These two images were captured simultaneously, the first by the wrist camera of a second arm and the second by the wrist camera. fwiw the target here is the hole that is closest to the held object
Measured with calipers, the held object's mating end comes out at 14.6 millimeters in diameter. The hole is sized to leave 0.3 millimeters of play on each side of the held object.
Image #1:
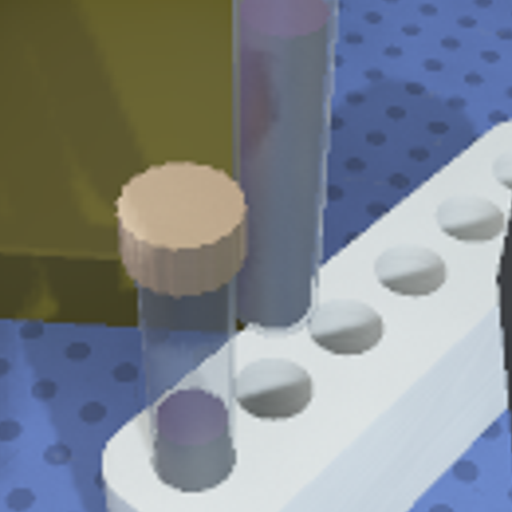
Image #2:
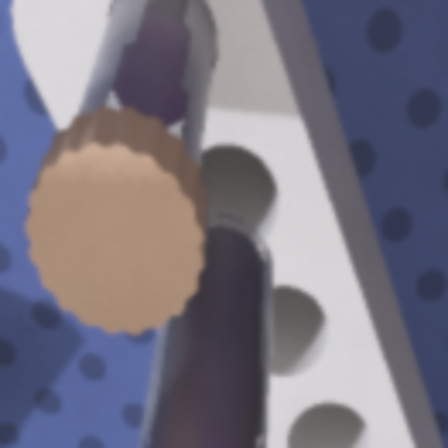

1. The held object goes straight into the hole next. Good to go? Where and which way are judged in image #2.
Yes. It's lined up and straight, so slide it straight in.
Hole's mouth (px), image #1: [273, 388]
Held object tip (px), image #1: [274, 308]
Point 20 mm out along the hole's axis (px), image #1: [275, 316]
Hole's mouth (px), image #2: [229, 201]
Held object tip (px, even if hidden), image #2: [222, 268]
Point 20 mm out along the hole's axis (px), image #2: [223, 263]
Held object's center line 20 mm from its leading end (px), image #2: [214, 342]
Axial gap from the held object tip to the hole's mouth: 22 mm
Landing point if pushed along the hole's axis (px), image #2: [229, 199]
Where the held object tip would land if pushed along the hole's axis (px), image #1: [272, 388]
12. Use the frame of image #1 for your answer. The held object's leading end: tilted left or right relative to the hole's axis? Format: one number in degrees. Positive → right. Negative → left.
0
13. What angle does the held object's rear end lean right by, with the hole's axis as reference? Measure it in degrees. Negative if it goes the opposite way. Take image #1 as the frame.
0
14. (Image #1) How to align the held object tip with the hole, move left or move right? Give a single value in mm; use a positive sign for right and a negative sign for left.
0
